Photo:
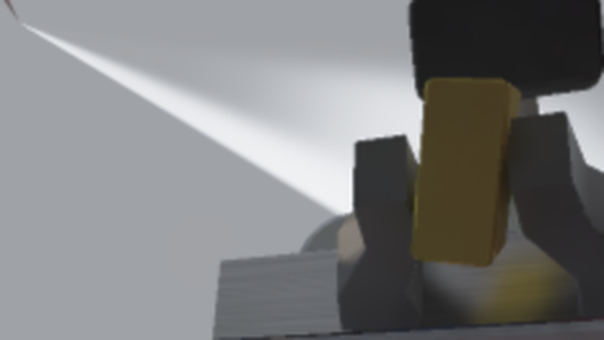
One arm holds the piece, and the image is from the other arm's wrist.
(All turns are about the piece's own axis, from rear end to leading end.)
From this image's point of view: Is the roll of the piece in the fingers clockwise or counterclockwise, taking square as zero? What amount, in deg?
Clockwise, 11 deg

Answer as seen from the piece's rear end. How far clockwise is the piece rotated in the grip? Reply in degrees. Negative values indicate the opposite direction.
-11

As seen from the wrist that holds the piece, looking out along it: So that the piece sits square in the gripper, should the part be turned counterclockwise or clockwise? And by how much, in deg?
Clockwise, 11 deg
